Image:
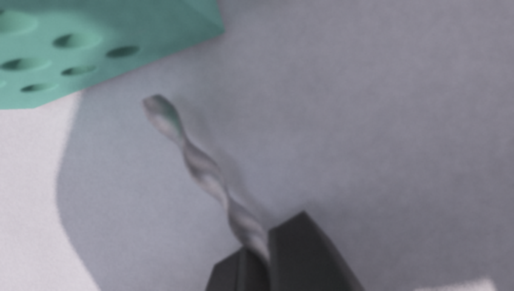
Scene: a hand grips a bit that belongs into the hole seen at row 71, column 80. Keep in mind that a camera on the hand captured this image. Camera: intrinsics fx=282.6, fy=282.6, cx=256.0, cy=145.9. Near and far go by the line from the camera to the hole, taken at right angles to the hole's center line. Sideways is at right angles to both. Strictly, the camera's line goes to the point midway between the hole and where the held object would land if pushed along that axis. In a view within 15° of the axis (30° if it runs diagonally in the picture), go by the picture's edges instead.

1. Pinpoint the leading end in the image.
(151, 98)

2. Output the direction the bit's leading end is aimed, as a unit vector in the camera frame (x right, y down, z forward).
[-0.59, -0.81, -0.02]

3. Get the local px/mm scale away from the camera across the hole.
2.1

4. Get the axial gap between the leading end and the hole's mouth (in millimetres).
7

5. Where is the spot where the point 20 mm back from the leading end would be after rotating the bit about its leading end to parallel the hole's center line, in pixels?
(189, 213)

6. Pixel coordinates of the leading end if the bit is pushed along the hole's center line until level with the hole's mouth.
(137, 57)

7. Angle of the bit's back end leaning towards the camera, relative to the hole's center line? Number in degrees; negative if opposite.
11

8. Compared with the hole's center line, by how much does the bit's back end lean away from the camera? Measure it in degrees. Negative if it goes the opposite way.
-11

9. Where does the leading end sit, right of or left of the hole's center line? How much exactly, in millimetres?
8 mm right

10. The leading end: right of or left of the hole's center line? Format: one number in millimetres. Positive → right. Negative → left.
8

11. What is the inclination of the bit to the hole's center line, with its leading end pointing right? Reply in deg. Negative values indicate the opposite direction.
-16
